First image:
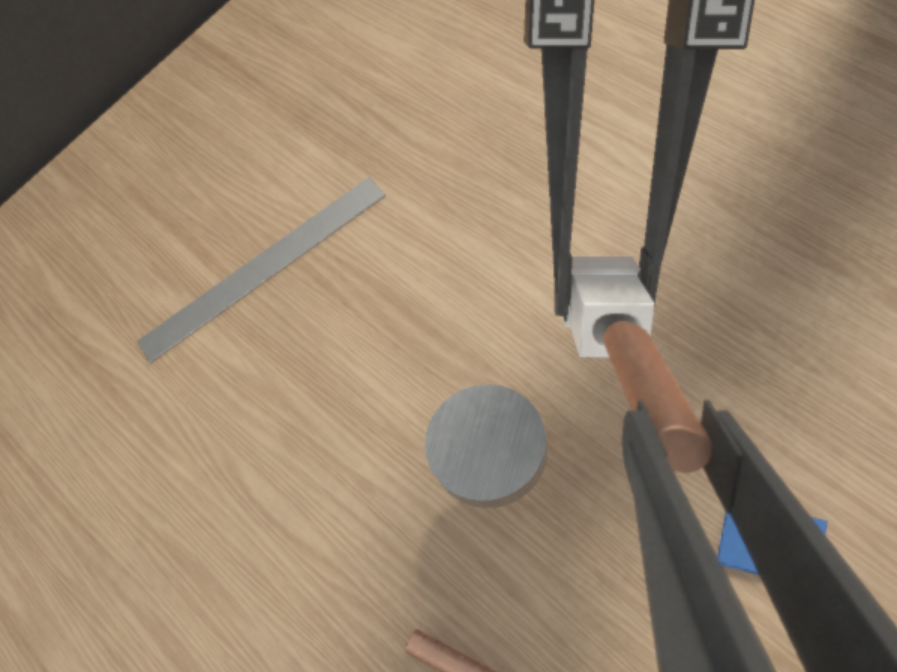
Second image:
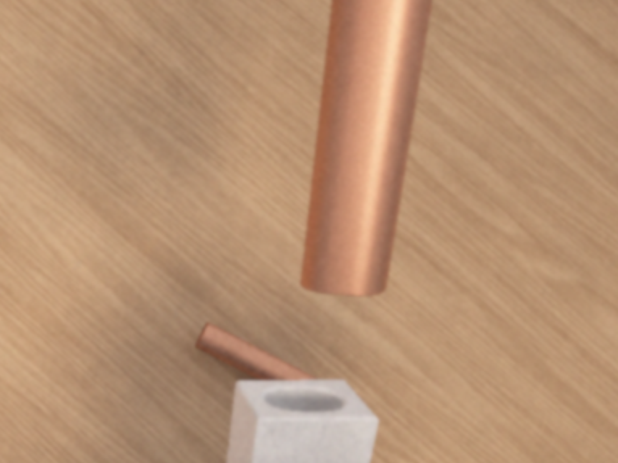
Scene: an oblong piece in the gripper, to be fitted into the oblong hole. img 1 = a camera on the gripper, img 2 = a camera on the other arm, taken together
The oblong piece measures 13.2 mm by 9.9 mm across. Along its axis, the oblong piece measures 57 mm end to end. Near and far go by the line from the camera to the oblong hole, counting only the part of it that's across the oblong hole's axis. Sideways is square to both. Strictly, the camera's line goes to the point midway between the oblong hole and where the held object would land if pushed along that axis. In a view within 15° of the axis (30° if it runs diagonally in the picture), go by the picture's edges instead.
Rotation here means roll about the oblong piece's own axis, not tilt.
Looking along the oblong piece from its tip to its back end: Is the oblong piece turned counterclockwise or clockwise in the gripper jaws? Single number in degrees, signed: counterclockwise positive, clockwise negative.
25
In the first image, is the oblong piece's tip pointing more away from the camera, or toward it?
Away
